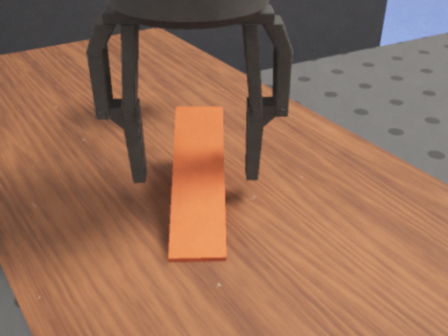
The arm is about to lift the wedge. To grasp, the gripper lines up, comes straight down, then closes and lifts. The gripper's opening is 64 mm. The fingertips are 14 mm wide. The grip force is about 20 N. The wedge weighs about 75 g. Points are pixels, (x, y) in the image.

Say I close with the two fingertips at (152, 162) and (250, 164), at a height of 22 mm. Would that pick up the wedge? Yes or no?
Yes
